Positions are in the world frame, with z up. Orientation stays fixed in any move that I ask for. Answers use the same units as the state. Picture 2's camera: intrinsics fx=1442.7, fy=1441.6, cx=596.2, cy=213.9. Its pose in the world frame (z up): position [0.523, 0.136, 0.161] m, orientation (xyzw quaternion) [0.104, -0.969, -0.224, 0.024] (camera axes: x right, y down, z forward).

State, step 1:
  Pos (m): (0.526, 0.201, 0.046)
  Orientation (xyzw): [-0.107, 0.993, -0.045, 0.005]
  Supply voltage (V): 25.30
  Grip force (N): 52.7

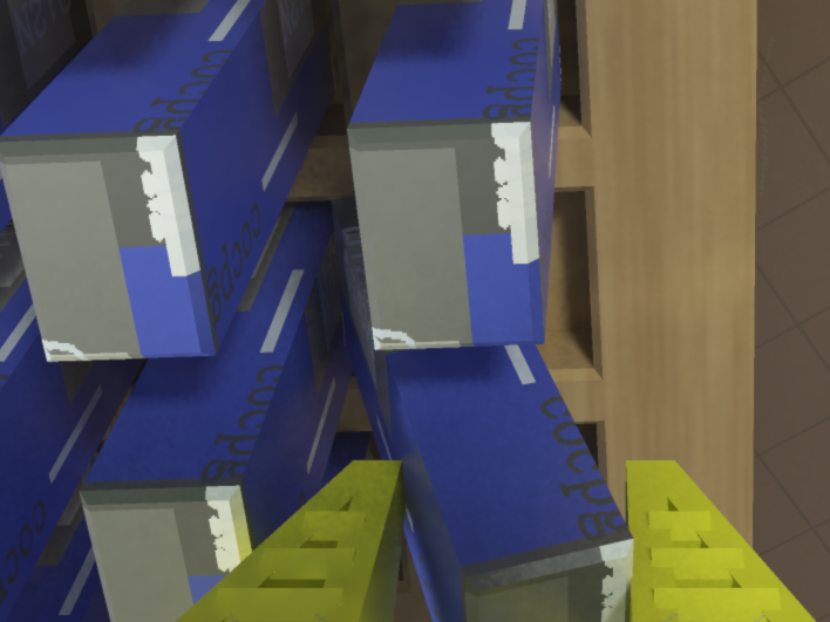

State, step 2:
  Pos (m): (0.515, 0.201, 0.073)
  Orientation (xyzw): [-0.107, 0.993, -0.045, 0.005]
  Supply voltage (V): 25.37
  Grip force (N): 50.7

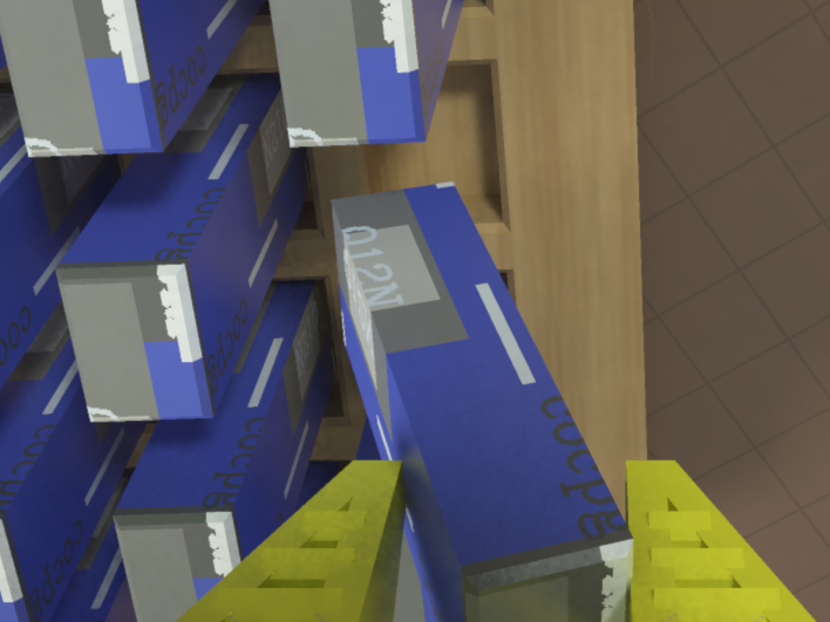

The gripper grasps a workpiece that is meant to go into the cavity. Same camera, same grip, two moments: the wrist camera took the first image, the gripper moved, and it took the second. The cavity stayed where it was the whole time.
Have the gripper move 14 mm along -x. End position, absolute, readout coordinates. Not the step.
(0.501, 0.201, 0.073)
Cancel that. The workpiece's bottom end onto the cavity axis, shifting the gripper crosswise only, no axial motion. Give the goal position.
(0.515, 0.203, 0.073)
